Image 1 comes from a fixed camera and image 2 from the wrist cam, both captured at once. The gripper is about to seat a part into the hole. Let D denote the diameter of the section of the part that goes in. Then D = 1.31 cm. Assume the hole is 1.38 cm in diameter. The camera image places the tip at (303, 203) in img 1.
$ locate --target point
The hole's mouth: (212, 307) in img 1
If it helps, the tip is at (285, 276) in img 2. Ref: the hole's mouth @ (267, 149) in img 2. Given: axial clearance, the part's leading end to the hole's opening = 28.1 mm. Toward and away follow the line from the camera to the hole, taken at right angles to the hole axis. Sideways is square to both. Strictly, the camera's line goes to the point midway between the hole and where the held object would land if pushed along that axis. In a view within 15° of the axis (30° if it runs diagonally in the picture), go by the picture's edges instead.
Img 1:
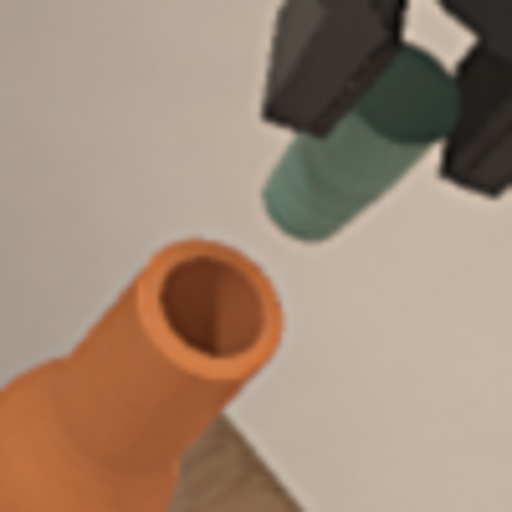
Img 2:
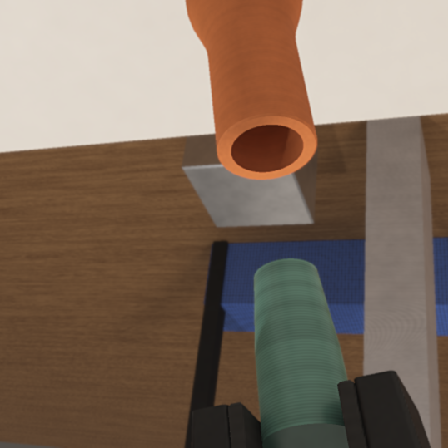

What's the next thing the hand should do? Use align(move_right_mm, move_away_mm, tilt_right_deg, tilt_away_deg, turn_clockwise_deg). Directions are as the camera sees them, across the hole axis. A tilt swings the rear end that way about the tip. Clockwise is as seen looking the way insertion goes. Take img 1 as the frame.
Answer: align(0.1, 0.2, 0, 0, 0)
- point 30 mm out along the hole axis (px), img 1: (312, 195)
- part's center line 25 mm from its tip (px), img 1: (393, 103)
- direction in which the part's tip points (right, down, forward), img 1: [-0.25, 0.42, 0.87]
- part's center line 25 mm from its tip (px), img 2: (308, 424)
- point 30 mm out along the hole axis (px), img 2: (288, 285)
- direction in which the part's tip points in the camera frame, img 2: [0.00, -0.75, 0.66]
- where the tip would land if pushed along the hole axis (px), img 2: (266, 149)
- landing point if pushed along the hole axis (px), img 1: (210, 307)
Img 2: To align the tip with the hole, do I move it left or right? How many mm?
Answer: right, 0.2 mm
